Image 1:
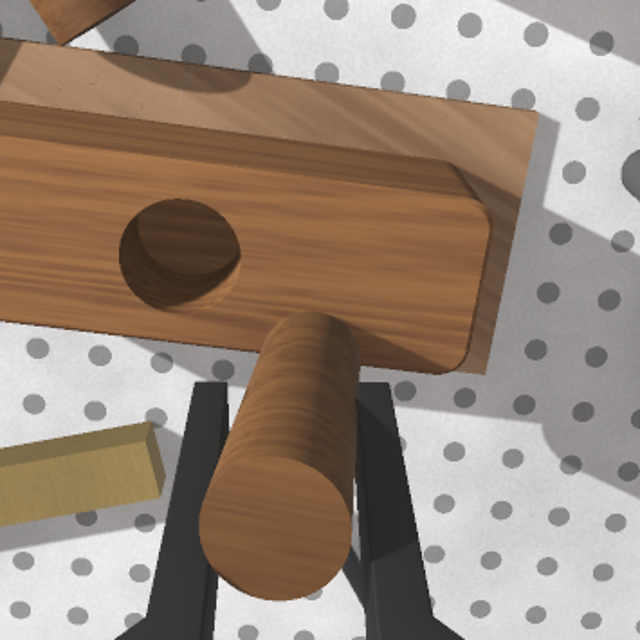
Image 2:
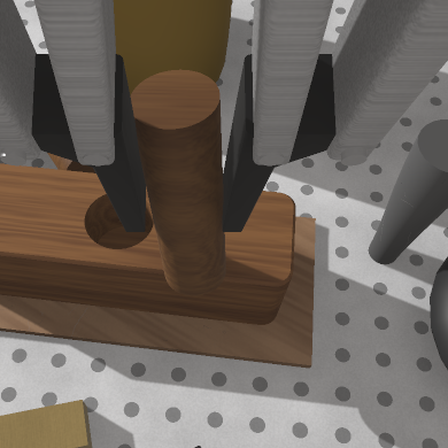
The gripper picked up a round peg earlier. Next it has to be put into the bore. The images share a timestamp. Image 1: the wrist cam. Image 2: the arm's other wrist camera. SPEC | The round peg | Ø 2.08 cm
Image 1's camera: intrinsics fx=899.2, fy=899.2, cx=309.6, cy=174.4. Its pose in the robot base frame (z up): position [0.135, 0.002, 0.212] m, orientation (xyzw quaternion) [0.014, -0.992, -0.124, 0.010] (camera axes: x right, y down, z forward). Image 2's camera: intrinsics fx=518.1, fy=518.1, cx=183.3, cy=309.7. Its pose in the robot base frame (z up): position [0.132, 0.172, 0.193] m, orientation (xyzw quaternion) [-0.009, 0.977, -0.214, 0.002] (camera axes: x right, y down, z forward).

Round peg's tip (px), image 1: [310, 359]
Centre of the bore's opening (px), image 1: [179, 257]
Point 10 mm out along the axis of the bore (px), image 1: [173, 274]
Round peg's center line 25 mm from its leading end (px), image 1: [300, 406]
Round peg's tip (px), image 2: [195, 270]
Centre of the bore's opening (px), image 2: [119, 219]
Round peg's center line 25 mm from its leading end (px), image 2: [189, 221]
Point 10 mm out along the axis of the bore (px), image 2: [116, 202]
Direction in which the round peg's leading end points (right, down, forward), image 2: [0.09, 0.51, 0.85]
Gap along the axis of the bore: 1.6 mm
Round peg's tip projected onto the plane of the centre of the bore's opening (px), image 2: [195, 272]
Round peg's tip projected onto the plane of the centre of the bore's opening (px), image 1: [310, 355]
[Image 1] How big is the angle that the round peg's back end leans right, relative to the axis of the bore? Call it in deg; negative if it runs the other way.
-6
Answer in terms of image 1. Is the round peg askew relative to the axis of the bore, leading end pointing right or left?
Right
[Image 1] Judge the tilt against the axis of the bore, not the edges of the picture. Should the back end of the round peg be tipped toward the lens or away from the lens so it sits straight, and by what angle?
Away from the lens, 6°
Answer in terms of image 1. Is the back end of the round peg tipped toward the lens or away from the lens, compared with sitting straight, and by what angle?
Toward the lens, 6°
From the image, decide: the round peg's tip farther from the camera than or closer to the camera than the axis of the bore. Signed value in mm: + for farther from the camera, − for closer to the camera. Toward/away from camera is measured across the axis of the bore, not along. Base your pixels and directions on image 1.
18.0
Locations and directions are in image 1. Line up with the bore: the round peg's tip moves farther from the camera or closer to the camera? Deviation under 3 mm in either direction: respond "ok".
Closer
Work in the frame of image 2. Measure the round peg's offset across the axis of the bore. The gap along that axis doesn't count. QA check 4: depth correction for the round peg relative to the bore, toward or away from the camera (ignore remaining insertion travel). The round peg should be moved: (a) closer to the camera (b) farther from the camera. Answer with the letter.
b
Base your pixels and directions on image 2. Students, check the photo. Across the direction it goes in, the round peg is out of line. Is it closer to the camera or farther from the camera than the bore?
Closer
